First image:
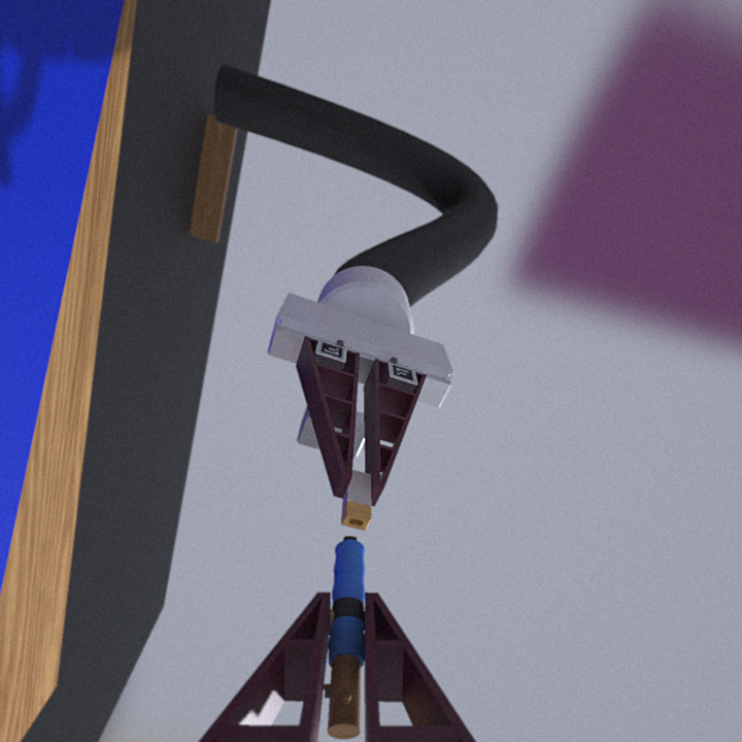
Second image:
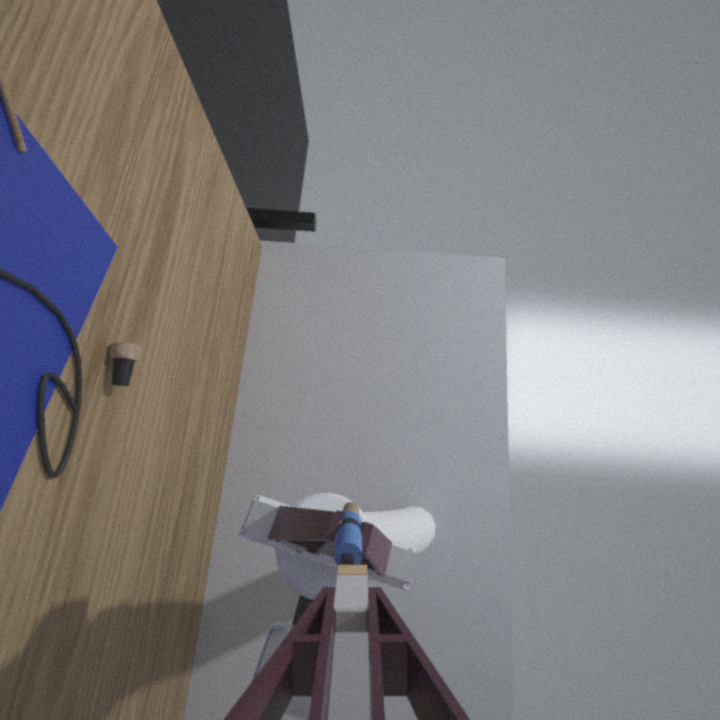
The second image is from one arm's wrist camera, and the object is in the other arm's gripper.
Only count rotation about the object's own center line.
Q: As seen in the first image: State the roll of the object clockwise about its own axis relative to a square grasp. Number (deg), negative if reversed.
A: 4
